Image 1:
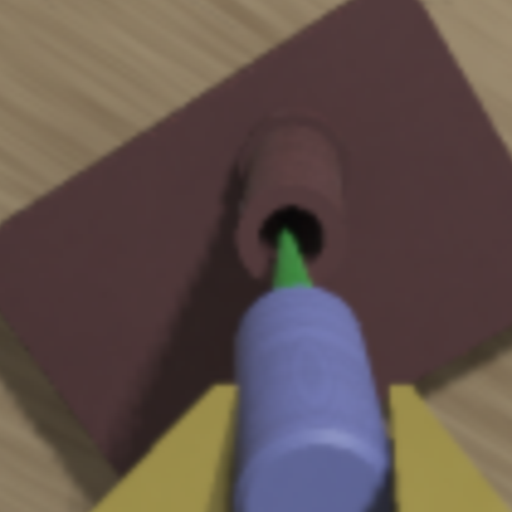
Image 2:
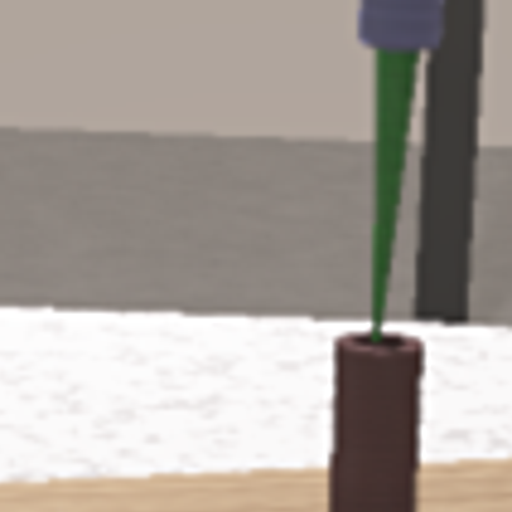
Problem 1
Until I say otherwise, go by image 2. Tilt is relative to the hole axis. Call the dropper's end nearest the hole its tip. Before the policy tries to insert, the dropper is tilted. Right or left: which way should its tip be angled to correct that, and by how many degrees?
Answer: Right, 2 degrees
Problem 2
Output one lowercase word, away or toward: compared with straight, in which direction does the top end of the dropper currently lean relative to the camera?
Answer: away
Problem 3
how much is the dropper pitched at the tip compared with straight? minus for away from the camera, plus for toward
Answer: +2°
